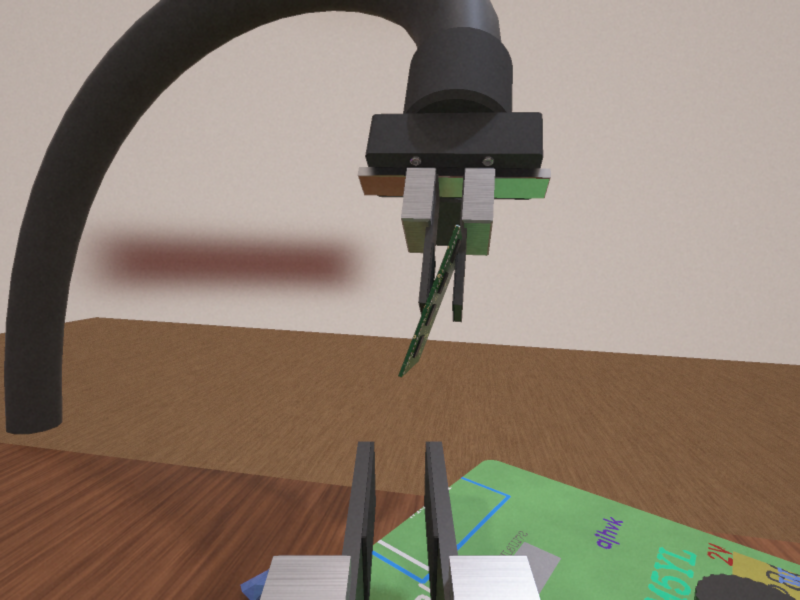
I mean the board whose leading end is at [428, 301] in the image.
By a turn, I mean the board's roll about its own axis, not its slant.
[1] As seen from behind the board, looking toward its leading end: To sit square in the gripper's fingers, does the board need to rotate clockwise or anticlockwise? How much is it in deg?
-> 18° clockwise

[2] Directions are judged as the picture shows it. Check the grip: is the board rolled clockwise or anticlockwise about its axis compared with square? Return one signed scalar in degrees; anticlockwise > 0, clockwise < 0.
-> -18

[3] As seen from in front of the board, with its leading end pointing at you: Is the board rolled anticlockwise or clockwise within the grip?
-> clockwise
